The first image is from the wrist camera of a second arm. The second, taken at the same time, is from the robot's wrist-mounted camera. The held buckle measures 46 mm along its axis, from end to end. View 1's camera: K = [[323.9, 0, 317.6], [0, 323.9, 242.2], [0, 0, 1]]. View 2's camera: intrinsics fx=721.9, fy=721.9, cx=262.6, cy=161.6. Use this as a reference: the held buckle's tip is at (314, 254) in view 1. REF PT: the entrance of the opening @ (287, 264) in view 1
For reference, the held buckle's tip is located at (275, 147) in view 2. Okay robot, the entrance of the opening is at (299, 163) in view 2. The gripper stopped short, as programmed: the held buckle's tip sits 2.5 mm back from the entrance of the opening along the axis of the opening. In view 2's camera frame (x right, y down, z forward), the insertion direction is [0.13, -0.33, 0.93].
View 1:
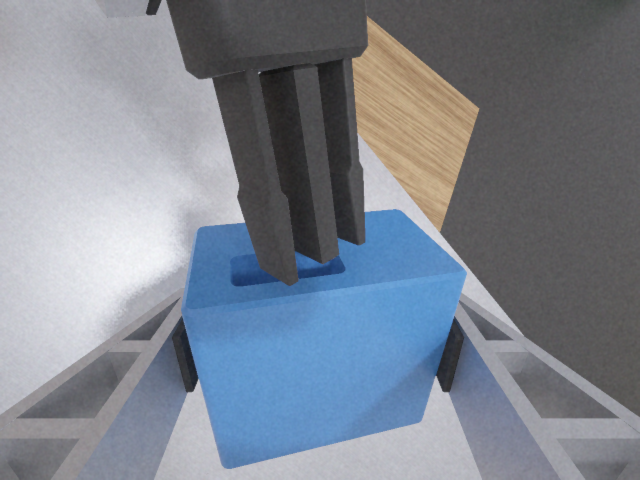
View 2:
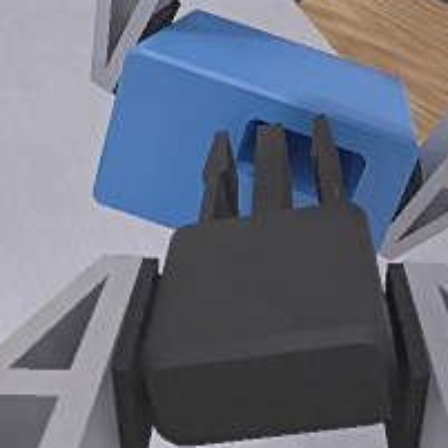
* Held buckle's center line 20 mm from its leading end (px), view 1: (292, 115)
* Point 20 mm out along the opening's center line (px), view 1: (282, 134)
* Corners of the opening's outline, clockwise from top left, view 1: (230, 256), (333, 245), (348, 272), (230, 287)
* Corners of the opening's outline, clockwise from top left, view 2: (249, 116), (368, 156), (348, 208), (232, 169)
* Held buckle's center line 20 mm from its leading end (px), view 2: (273, 224)
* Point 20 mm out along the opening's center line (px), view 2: (285, 221)
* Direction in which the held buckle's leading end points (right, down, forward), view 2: [0.02, -0.45, 0.89]
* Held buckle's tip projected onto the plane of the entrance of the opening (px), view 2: (277, 142)
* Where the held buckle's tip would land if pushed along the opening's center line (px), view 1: (314, 267)

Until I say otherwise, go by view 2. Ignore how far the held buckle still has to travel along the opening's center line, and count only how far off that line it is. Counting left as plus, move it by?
-4 mm

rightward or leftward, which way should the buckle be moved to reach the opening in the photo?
rightward

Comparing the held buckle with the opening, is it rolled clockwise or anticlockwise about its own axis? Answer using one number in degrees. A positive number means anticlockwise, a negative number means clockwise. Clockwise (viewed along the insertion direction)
28

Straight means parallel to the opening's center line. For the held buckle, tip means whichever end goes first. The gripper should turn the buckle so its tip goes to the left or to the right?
So the tip goes to the right.

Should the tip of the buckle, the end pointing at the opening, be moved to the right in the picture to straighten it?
Yes

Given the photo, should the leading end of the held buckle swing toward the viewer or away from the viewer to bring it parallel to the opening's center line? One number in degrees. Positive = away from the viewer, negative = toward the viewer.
5

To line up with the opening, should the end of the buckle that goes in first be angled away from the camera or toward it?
away

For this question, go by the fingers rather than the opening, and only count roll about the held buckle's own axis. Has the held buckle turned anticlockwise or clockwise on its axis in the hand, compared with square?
Anticlockwise

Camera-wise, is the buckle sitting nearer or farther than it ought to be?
nearer

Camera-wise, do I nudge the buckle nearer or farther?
farther

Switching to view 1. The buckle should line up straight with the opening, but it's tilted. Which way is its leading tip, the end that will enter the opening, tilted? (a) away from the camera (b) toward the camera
b

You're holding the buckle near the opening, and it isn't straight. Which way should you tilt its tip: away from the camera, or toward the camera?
away

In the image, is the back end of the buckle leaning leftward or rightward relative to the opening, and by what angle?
Leftward, 8°
